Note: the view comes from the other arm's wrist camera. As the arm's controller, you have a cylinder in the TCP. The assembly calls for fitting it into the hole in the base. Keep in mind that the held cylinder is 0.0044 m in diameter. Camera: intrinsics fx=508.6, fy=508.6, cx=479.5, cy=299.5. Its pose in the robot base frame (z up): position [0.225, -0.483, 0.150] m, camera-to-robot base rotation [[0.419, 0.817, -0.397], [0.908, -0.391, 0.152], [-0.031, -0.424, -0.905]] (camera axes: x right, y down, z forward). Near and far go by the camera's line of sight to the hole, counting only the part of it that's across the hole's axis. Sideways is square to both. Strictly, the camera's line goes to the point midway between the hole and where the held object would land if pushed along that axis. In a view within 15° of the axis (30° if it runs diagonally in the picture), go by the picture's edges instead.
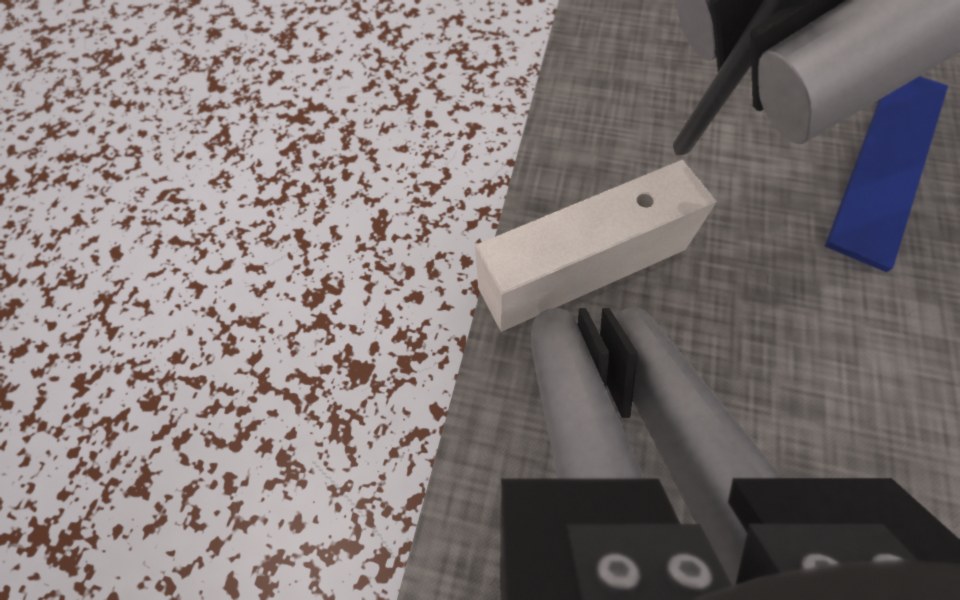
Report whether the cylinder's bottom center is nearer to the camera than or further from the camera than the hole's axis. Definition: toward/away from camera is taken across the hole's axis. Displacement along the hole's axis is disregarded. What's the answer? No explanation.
nearer

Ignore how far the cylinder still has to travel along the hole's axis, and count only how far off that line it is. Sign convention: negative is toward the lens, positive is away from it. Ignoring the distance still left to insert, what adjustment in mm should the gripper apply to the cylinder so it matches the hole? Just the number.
4.0

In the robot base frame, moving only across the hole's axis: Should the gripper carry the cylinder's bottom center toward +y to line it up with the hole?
yes

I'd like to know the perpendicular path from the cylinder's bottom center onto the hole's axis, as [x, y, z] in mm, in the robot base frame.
[-4.6, 1.5, 0.0]

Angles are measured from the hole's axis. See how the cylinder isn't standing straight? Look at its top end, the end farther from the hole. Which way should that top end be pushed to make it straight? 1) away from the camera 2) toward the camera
1

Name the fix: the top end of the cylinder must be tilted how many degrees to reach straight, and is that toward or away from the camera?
9 degrees away from the camera

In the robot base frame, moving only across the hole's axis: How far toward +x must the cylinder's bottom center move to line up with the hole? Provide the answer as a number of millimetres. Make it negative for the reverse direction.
-4.6

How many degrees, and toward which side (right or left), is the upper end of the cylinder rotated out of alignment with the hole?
5° to the right

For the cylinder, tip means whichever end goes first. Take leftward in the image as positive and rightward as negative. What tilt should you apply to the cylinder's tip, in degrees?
-5°

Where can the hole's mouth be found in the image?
x=645, y=199

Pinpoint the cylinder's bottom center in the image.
x=678, y=152

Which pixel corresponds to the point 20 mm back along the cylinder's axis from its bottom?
x=714, y=98

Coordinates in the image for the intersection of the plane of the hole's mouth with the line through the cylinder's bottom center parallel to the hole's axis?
x=649, y=213

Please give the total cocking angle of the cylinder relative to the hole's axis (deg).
10
